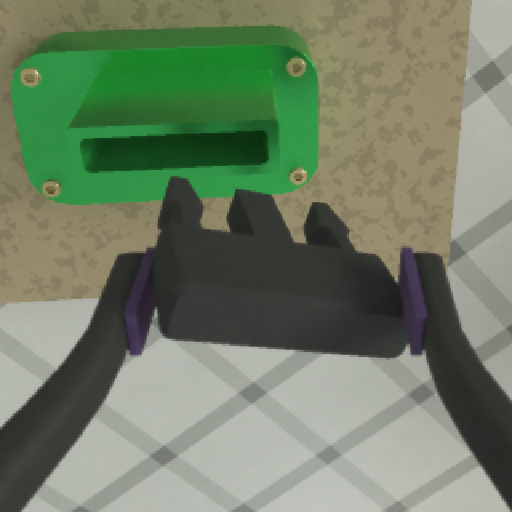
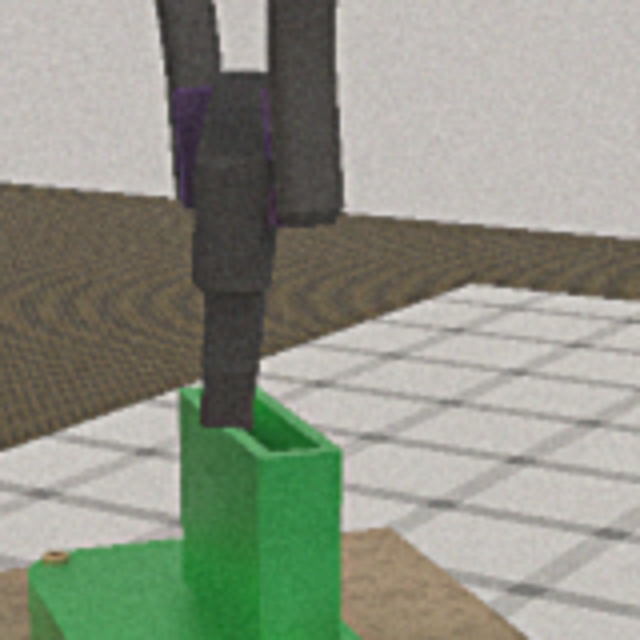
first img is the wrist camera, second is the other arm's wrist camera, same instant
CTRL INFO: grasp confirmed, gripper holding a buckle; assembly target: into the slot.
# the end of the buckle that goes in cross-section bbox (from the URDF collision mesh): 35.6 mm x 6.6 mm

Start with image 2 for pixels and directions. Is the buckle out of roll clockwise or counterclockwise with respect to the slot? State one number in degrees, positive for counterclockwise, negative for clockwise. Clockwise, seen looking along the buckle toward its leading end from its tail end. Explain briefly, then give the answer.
Across its leading end, its midline runs from (209, 374) to (258, 377)
Matched to the slot, that would run from (209, 378) to (257, 374)
So it's rolled about 20° clockwise
Answer: -20
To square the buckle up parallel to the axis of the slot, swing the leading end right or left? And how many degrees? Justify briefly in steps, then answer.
Leading end at (233, 376)
30 mm back along its center line: (242, 159)
If it were straight, that would be at (230, 149)
The difference has a component of 11.9 px right
At about 7.84 px/mm, that's 11.9 / 7.84 = 1.5 mm
Its tail end leans asin(1.5 / 30) = 3° that way, so its leading end points left
Answer: Right, 3°
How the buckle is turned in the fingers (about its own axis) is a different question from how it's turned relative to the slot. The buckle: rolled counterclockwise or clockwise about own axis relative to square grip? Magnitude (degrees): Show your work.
Across its leading end, its midline runs from (209, 374) to (258, 377)
Square in the fingers, that would run from (209, 378) to (257, 374)
So it's rolled about 20° clockwise
Answer: Clockwise, 20°
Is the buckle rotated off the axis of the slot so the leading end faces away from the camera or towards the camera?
Away
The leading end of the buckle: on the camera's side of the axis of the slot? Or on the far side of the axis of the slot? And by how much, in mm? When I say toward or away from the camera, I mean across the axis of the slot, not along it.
Camera's side, 15.3 mm
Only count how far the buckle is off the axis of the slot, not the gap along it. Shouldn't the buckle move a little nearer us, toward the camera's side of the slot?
No
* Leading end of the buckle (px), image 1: (248, 205)
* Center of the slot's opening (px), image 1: (175, 151)
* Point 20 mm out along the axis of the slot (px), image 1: (166, 202)
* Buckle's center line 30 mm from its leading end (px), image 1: (288, 301)
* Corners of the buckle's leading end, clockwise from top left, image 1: (170, 175), (329, 203), (317, 232), (160, 206)
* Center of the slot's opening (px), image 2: (255, 417)
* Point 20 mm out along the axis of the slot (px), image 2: (254, 278)
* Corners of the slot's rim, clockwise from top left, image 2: (195, 390), (242, 386), (323, 447), (270, 452)
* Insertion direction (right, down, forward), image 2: [0.01, 0.96, 0.27]
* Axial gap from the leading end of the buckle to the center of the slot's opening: 9.8 mm
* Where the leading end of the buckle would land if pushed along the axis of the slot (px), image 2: (234, 446)
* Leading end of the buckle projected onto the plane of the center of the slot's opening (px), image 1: (247, 180)
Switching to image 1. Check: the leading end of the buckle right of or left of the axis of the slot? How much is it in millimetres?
Right, 14.6 mm
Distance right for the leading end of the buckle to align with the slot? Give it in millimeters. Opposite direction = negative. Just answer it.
-14.6
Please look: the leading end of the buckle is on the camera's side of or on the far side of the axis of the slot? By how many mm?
Far side, 5.4 mm
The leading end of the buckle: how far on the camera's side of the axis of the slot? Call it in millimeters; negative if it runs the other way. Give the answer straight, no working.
-5.4
